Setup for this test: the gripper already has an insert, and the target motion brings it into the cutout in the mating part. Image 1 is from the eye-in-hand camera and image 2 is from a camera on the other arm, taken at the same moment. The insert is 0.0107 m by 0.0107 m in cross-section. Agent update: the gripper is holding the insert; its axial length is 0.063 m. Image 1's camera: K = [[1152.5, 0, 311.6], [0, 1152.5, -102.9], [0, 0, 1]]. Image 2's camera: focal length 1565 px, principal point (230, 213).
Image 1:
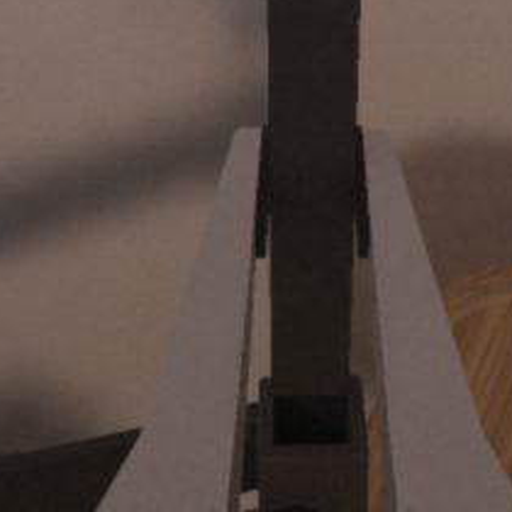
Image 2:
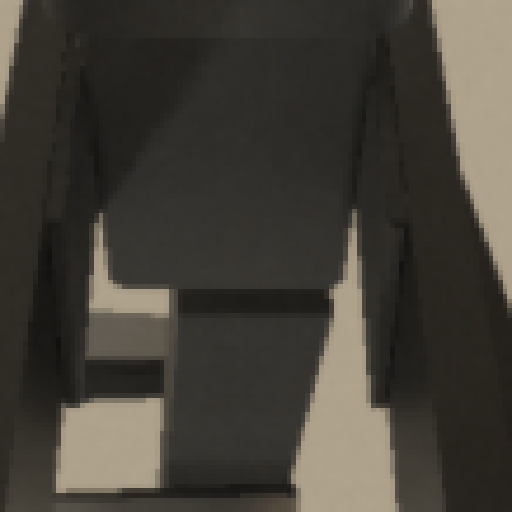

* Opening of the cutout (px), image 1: (311, 413)
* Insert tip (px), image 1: (310, 364)
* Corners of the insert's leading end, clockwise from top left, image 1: (273, 335), (347, 335), (349, 395), (270, 394)
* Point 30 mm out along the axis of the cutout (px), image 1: (312, 239)
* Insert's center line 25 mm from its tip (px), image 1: (311, 224)
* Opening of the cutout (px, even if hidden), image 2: (226, 190)
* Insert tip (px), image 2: (253, 246)
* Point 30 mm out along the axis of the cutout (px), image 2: (225, 383)
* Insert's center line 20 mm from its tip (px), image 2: (234, 369)
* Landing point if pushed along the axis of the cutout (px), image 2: (254, 192)
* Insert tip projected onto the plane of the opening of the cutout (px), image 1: (309, 403)

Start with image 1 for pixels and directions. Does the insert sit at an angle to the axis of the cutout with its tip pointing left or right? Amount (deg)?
0 deg

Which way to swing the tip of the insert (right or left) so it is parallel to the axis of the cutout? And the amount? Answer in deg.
0 deg

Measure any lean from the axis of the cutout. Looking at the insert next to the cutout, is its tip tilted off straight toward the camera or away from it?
Its tip is tilted off away from the camera.

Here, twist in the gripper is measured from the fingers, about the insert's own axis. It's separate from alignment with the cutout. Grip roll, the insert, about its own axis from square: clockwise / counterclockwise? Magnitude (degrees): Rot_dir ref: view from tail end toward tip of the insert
0 deg

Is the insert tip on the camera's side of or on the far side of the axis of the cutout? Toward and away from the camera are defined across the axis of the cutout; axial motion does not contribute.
Far side

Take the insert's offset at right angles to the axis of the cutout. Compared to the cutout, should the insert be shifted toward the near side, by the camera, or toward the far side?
Toward the near side, 1.9 mm.

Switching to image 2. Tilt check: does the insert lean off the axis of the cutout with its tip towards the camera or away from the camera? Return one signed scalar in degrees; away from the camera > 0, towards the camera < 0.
0
